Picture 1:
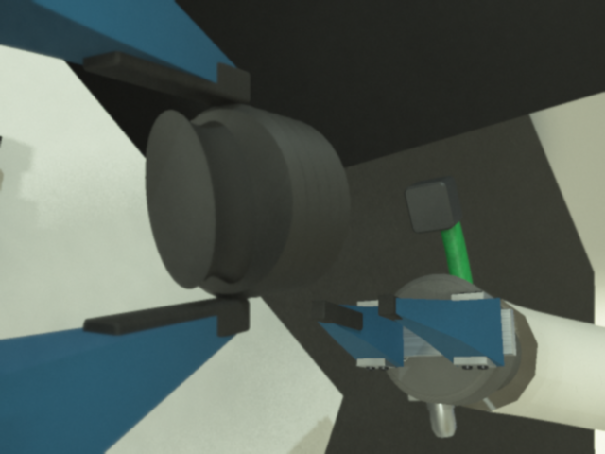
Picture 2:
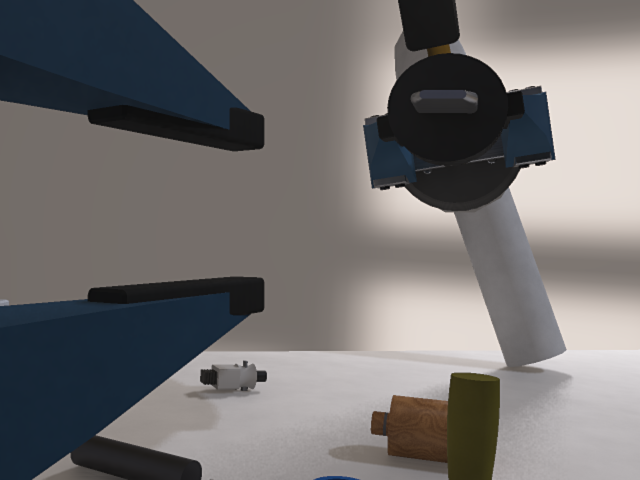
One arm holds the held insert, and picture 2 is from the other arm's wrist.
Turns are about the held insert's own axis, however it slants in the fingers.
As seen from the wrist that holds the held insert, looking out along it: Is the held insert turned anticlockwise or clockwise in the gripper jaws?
Anticlockwise
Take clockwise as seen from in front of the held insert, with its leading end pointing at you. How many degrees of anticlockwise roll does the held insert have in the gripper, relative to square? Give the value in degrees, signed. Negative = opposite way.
-10.8
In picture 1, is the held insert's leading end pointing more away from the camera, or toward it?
Away
